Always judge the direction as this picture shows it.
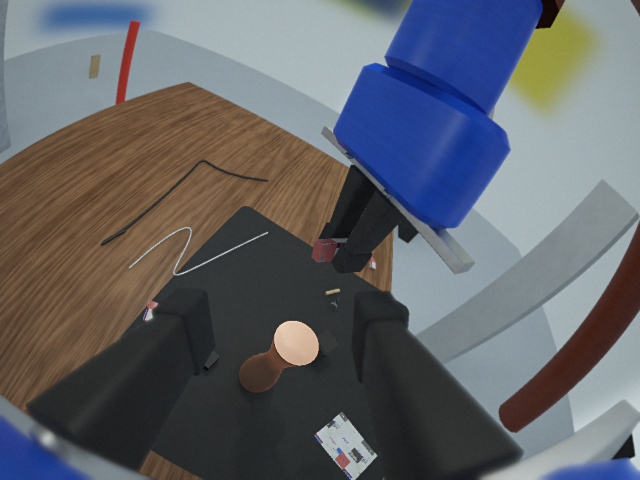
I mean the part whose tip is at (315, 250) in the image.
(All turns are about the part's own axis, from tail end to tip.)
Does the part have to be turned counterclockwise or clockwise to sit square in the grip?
clockwise

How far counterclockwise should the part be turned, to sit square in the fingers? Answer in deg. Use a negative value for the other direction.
-18

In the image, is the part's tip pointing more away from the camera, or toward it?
toward
